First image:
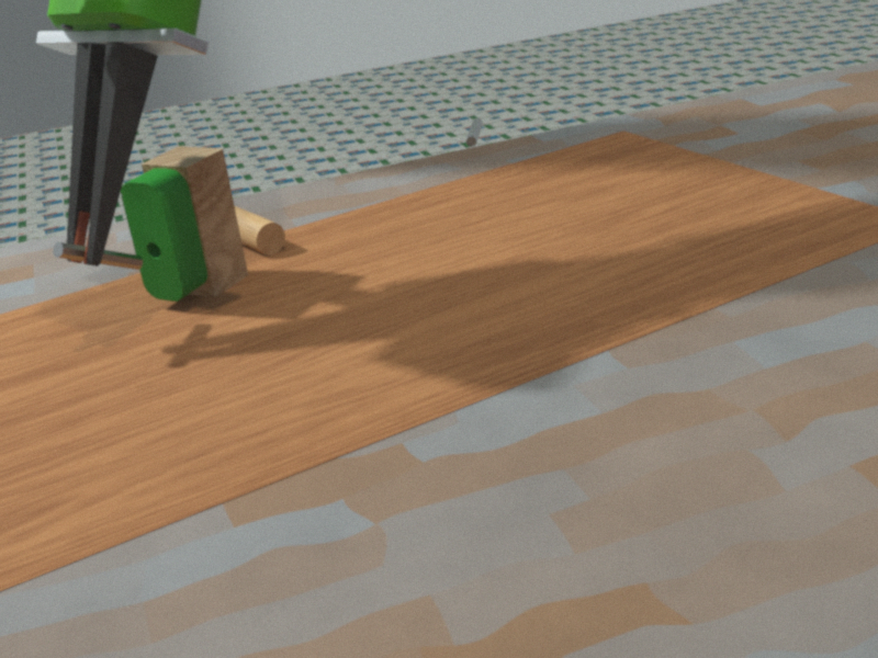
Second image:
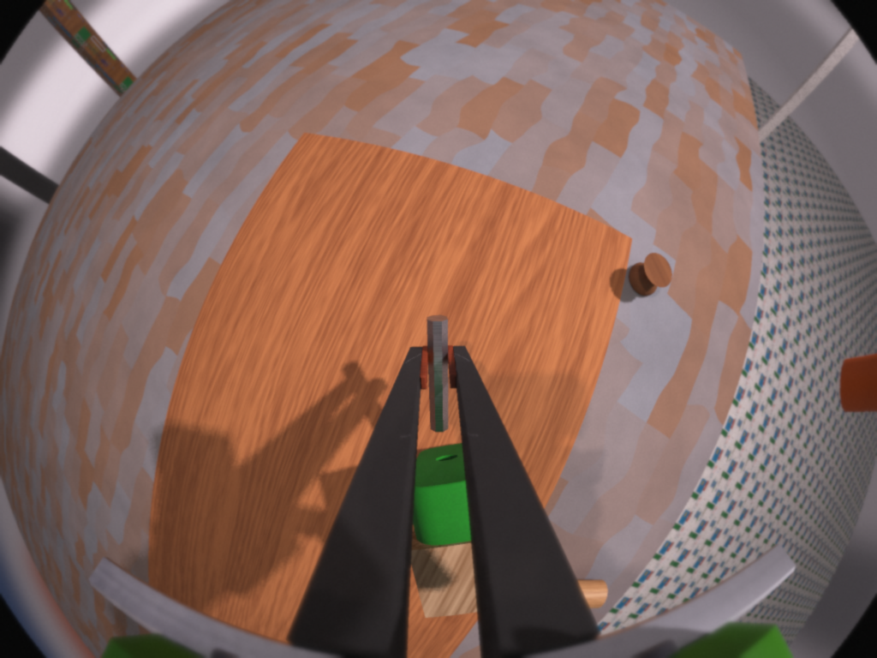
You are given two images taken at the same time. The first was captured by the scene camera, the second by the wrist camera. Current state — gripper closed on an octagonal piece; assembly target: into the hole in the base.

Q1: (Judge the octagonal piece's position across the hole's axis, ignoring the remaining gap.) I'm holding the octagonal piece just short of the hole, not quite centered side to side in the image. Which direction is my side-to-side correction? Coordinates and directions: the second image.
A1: Rightward.
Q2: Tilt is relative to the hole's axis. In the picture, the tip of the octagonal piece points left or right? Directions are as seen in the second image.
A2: left
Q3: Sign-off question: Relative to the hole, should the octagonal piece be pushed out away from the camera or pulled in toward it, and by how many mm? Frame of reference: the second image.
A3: In toward the camera, 1 mm
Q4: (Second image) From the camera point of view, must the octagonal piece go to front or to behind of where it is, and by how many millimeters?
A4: To front, 1 mm
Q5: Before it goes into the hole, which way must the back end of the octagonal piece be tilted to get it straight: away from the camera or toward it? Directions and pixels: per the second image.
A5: The back end must be tilted 30.3° away from the camera.
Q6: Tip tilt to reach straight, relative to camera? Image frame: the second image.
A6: 30.3° toward the camera.
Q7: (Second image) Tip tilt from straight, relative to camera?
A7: 30.3° away from the camera.
